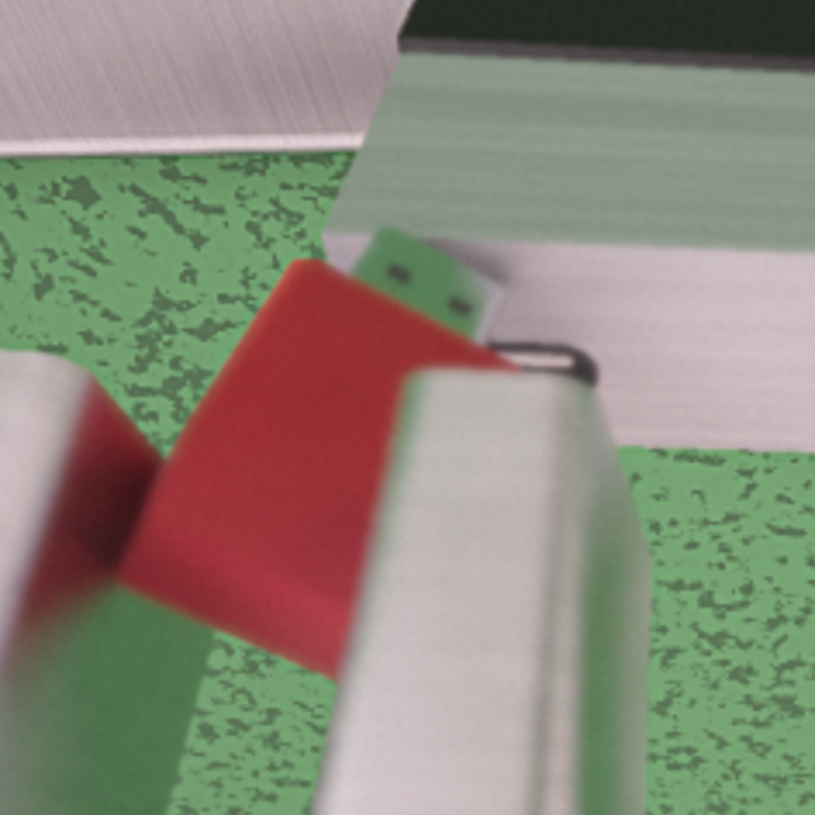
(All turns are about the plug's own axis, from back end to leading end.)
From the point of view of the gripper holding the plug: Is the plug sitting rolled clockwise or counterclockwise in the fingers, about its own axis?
clockwise
